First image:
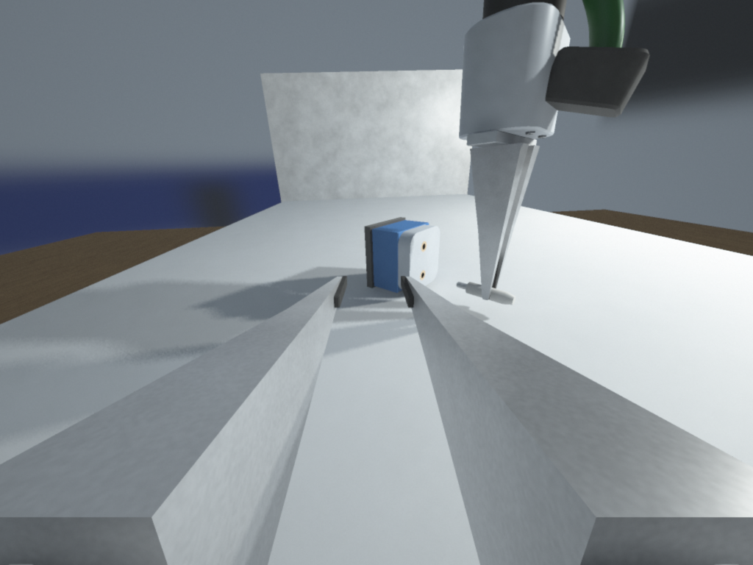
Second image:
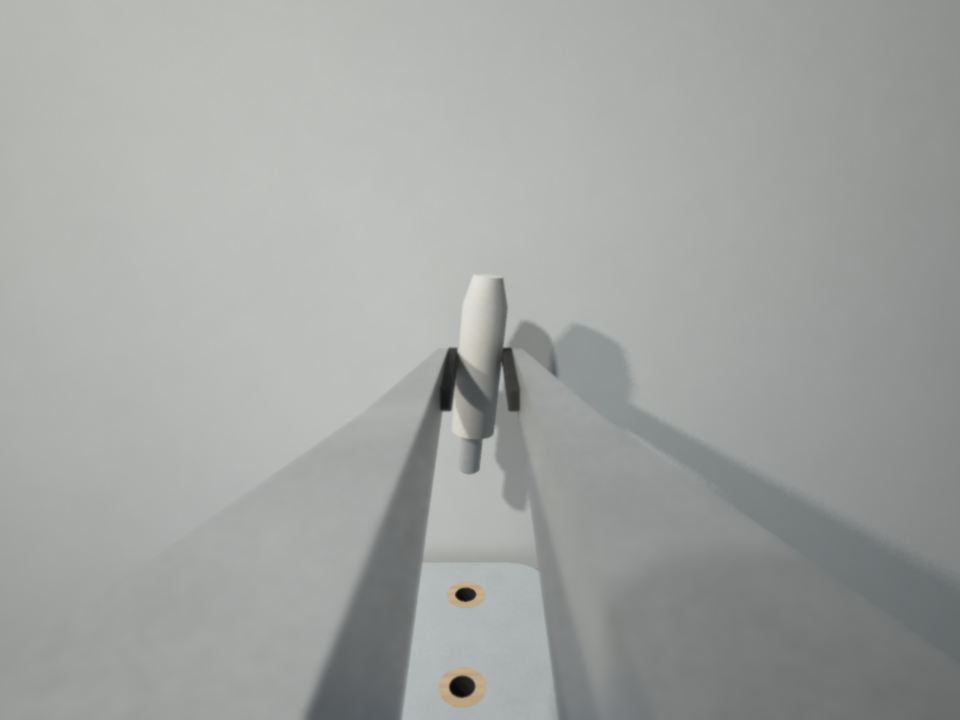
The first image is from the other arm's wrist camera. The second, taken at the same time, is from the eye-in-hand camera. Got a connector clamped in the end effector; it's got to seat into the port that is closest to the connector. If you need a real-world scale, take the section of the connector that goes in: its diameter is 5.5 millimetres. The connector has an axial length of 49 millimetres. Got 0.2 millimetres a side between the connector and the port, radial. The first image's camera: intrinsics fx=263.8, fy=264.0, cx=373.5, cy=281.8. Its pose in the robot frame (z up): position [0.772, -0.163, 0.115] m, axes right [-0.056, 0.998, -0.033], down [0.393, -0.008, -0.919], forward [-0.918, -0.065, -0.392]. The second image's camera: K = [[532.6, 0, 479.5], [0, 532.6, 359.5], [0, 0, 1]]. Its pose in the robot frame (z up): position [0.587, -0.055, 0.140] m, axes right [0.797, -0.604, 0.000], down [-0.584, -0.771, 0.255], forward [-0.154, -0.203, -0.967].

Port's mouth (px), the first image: (422,275)
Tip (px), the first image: (457,284)
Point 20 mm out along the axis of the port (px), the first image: (441,279)
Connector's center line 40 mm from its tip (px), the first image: (501,297)
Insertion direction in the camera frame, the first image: [-0.76, -0.23, 0.61]
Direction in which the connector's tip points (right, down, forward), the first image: [-0.69, -0.26, 0.67]
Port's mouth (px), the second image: (465,594)
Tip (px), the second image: (468,470)
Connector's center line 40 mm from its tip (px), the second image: (484,316)
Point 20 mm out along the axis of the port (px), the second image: (465,529)
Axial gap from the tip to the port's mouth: 36.8 mm
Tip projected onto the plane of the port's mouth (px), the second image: (469,594)
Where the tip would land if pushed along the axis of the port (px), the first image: (422,275)

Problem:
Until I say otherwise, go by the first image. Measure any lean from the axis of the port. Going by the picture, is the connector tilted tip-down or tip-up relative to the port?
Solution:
tip-up

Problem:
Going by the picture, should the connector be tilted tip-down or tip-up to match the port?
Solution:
tip-down

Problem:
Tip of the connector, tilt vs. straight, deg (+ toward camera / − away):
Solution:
-5°

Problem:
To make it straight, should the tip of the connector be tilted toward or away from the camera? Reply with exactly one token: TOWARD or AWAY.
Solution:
TOWARD

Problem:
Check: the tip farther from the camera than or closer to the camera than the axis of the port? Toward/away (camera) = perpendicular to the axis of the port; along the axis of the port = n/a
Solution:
Closer
